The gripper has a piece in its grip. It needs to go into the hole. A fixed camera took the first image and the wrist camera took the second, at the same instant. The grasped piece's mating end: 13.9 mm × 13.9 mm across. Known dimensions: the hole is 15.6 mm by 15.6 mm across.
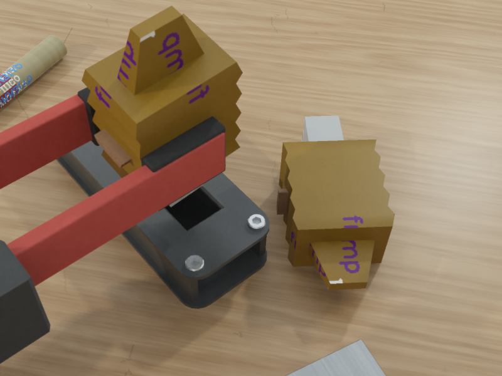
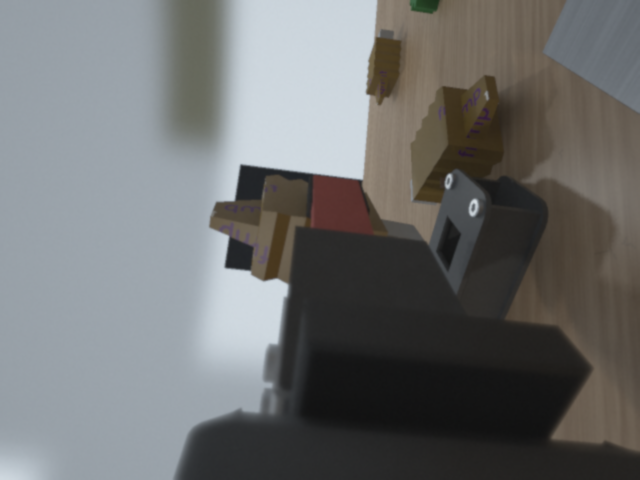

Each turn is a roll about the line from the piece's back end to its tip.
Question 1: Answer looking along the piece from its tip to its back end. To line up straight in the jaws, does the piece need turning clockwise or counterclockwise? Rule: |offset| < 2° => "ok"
ok
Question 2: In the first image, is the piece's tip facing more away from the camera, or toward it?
away
